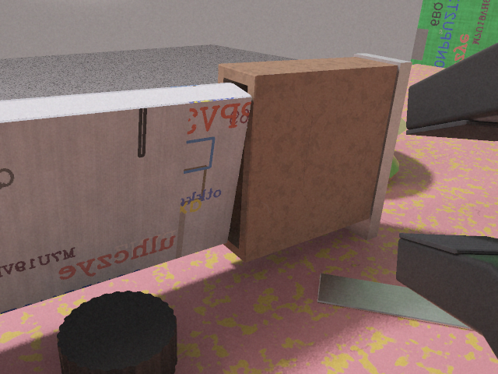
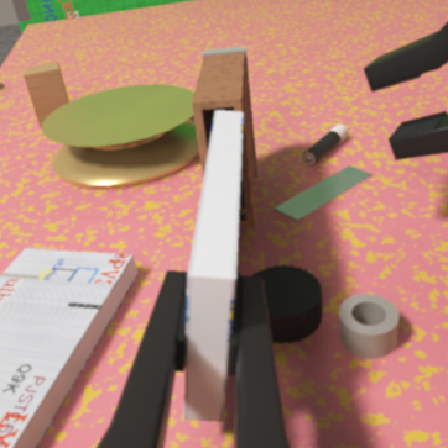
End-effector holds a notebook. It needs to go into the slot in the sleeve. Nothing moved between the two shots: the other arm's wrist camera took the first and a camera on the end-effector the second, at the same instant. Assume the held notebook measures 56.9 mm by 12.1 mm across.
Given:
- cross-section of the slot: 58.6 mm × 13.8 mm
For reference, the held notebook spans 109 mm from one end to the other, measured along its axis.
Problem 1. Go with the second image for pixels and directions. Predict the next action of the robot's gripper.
Turn the notebook 9.9° anticlockwise, as seen from its tail end. Then push it straight in.
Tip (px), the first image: (229,168)
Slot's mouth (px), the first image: (231,167)
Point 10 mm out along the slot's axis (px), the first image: (206,172)
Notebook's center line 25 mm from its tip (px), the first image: (162,181)
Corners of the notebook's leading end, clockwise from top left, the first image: (231,82), (253,96), (228,242), (211,223)
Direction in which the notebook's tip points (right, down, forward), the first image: [0.81, -0.20, 0.56]
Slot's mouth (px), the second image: (225,168)
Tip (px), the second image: (225,169)
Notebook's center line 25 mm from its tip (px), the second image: (222,198)
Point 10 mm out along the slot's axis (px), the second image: (224,179)
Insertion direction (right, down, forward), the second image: [0.03, -0.52, 0.85]
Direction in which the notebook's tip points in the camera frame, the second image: [0.03, -0.52, 0.85]
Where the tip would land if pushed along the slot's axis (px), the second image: (225,168)
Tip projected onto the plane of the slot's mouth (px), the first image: (231,167)
